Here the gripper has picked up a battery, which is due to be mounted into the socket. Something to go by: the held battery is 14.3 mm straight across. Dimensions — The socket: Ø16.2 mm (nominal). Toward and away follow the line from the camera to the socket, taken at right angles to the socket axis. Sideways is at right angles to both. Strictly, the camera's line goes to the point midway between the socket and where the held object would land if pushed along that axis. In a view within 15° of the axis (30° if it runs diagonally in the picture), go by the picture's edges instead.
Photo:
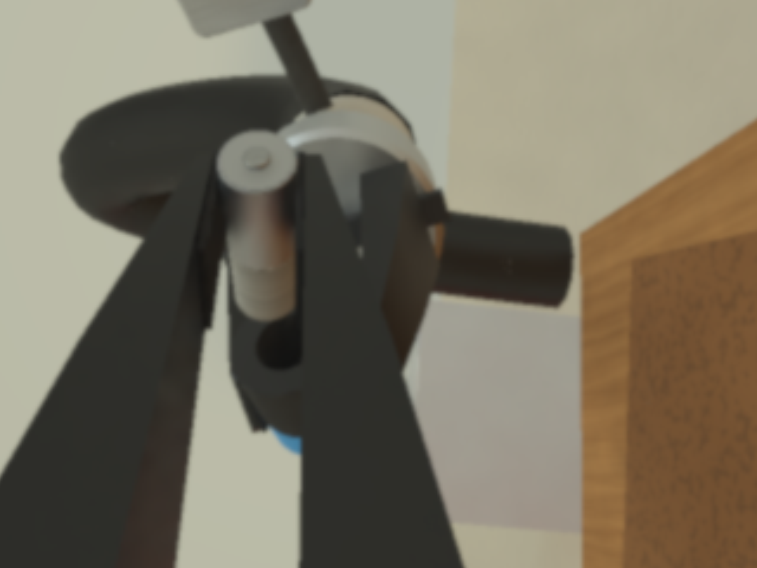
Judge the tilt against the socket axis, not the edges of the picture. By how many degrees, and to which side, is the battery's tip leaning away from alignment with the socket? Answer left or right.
12 degrees, left

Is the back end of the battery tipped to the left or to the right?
right

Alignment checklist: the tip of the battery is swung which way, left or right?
left

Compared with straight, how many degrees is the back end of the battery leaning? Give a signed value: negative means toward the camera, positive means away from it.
-18°

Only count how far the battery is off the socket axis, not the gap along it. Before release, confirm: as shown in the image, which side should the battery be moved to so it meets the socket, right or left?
Left

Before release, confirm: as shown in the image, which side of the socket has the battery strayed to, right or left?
Right
